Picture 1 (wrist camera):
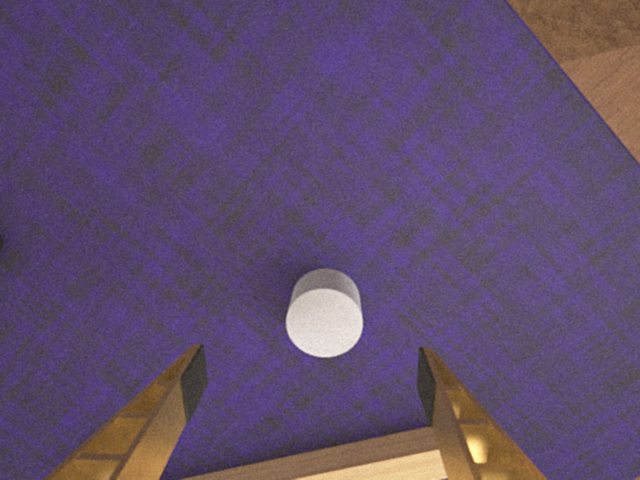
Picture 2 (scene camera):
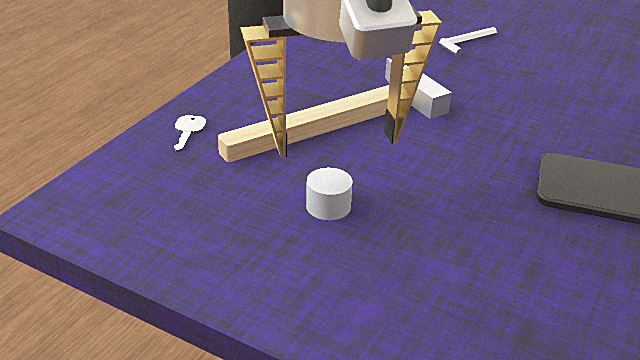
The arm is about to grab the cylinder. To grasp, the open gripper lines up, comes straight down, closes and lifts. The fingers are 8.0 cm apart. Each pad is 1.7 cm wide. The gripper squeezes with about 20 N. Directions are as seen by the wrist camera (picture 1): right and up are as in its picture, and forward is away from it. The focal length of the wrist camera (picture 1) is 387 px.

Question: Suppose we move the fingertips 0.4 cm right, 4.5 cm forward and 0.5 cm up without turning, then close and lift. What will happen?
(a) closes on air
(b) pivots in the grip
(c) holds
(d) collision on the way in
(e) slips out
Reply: c

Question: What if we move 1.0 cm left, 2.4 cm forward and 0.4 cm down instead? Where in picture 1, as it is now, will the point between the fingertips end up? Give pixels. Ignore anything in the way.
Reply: [289, 356]

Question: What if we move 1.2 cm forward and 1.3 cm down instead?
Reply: [311, 387]

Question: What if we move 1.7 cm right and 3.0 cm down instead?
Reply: [355, 444]

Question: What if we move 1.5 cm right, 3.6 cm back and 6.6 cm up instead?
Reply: [358, 175]
